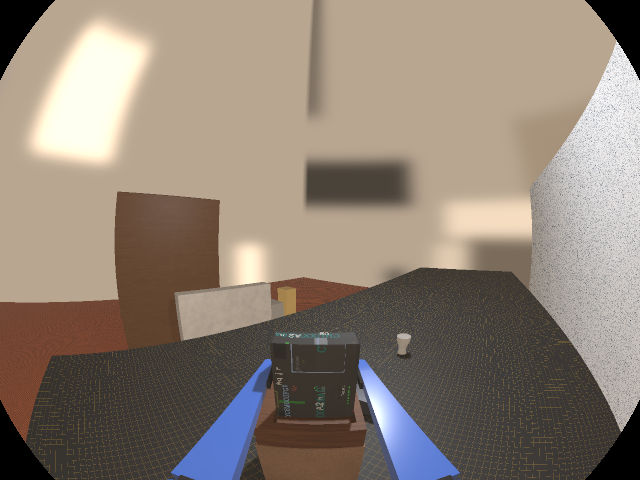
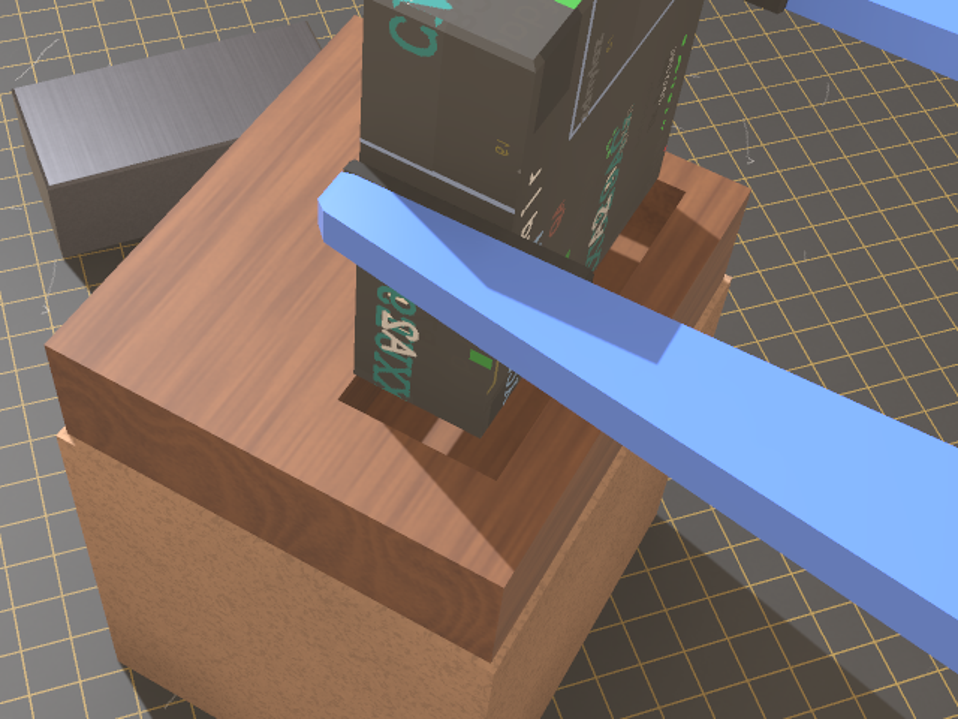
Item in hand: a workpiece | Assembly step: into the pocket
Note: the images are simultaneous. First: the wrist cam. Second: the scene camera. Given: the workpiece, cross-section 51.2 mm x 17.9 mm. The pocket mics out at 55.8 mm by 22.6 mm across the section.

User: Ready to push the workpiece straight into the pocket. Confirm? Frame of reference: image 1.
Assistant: Yes. It's lined up and straight, so guide it straight in.
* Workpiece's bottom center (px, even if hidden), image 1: (314, 409)
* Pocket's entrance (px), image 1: (314, 413)
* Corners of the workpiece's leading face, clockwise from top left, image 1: (281, 401), (348, 401), (351, 416), (278, 416)
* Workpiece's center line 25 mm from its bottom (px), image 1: (314, 384)
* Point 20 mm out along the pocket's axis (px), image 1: (314, 393)
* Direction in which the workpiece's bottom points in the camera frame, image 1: [-0.01, 1.00, 0.02]
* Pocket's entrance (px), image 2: (522, 289)
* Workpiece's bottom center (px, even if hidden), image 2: (514, 272)
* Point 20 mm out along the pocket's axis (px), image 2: (538, 186)
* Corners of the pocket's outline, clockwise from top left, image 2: (544, 129), (686, 192), (496, 480), (337, 399)
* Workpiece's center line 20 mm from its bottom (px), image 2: (531, 167)
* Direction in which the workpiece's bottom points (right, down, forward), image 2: [-0.08, 0.59, 0.80]
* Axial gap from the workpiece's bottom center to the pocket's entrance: 2.6 mm
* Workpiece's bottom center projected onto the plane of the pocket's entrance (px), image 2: (513, 284)
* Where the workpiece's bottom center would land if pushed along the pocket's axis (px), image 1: (314, 412)
